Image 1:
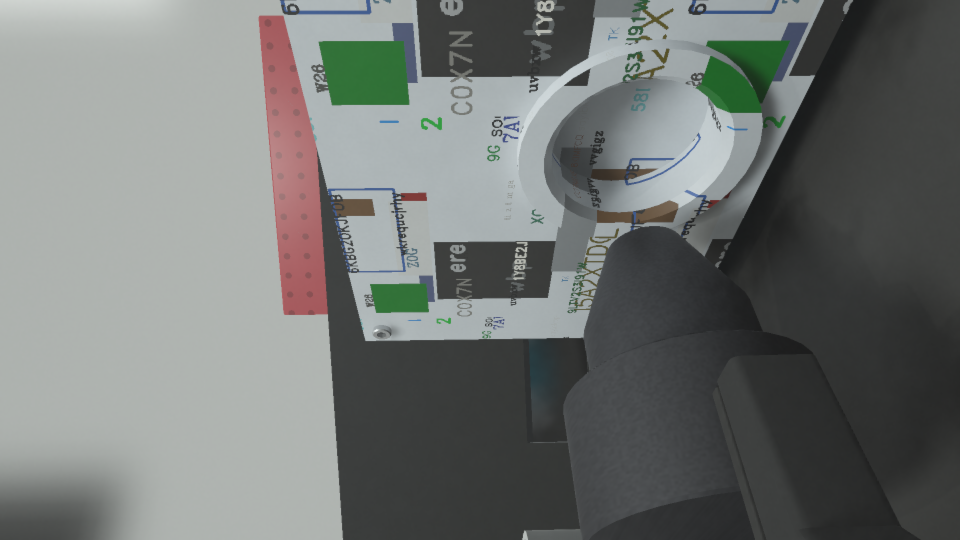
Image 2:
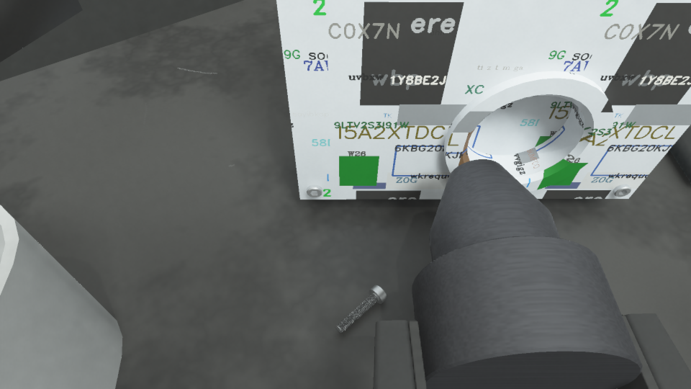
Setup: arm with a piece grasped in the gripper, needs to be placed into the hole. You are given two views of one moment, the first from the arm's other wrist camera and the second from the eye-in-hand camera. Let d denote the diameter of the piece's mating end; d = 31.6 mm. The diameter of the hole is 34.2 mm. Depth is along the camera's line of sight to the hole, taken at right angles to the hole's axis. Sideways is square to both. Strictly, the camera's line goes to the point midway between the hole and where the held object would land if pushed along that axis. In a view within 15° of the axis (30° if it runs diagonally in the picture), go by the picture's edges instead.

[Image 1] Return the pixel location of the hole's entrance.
(636, 158)
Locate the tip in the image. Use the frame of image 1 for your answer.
(644, 251)
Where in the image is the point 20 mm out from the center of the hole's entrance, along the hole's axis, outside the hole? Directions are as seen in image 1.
(658, 230)
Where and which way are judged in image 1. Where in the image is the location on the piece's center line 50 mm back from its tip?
(712, 488)
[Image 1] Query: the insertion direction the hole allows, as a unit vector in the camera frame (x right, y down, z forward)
[-0.03, -0.77, 0.64]
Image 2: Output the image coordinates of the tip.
(475, 177)
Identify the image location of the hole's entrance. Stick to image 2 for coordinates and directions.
(525, 144)
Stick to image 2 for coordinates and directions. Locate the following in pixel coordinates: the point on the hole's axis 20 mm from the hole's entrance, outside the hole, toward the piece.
(546, 196)
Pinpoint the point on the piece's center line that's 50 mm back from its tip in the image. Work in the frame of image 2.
(517, 350)
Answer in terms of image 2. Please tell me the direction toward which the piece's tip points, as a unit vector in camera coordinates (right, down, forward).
[0.00, -0.79, 0.62]
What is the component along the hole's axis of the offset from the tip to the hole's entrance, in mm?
11 mm
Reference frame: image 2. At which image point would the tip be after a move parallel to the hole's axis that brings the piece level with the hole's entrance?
(468, 152)
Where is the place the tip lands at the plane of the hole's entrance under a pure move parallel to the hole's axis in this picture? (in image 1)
(634, 216)
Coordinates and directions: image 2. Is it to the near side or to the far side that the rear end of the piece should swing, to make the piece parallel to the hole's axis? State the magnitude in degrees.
near side, 1°
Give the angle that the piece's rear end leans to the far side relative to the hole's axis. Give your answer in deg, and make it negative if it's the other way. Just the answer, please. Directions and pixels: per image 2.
1
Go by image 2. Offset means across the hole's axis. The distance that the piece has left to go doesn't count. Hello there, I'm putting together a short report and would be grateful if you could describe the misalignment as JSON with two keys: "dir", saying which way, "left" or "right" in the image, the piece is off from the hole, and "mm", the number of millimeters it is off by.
{"dir": "left", "mm": 16}
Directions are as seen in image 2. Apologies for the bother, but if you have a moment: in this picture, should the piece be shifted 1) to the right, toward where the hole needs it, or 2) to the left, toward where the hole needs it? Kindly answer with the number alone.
1
